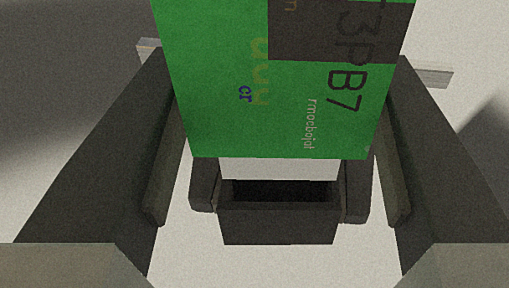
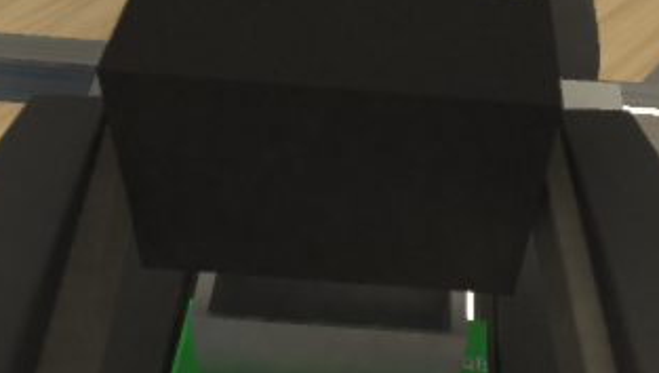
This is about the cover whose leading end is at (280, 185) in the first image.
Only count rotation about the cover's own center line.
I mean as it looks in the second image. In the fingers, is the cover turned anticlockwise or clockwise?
clockwise
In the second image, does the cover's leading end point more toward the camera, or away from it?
away
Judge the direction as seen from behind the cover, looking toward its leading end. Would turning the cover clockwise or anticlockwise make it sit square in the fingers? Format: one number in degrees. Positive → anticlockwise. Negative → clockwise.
5
